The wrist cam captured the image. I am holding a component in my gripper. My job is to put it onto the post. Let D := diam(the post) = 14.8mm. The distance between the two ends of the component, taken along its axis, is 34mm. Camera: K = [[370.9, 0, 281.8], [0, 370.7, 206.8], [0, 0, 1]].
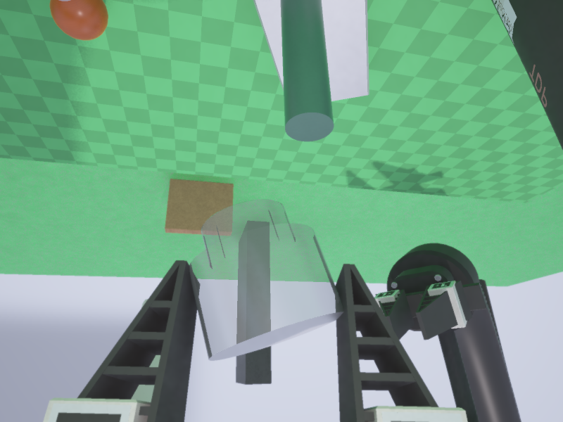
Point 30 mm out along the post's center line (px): (315, 219)
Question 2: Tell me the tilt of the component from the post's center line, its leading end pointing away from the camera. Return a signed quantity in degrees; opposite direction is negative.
0.9
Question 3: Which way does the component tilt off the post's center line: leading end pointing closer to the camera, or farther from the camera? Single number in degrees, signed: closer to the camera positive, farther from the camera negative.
-0.9
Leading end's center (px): (243, 220)
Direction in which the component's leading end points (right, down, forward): [-0.31, -0.86, 0.40]
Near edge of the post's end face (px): (311, 112)
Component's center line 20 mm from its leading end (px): (263, 286)
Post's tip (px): (309, 127)
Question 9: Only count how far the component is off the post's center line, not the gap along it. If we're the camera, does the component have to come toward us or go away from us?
toward us
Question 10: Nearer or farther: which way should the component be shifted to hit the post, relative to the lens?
Nearer
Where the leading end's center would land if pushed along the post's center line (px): (244, 141)
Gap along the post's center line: 27.3 mm
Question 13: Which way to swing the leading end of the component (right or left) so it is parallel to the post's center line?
Right
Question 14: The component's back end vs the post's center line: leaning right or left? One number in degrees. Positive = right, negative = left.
16.4
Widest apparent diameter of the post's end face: 49 px
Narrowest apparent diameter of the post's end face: 29 px
